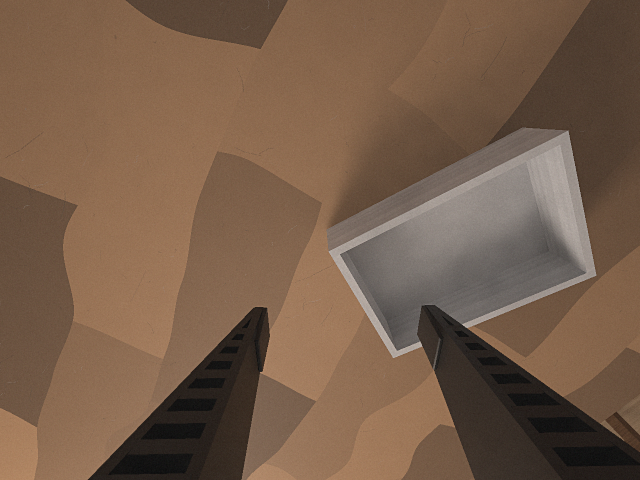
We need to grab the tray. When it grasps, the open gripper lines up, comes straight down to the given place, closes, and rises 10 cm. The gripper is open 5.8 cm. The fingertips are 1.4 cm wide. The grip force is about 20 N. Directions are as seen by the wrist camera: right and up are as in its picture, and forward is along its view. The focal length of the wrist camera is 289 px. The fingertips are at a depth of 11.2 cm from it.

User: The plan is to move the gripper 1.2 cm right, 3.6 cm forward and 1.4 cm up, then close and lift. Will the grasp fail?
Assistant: No.

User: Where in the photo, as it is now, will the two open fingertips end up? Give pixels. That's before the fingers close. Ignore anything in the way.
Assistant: [304, 273] and [417, 272]

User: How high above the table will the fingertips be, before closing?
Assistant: 2.5 cm

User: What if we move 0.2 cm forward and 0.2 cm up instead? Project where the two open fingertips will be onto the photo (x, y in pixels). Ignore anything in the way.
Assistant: [269, 315] and [416, 313]

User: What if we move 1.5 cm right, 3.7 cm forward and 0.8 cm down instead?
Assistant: [311, 316] and [424, 315]
